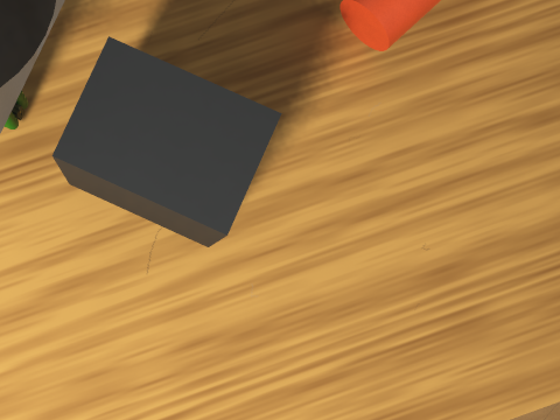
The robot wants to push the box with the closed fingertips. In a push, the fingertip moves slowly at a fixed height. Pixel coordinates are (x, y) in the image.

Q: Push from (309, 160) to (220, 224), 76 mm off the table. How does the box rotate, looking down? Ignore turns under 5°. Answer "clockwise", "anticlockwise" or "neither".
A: clockwise
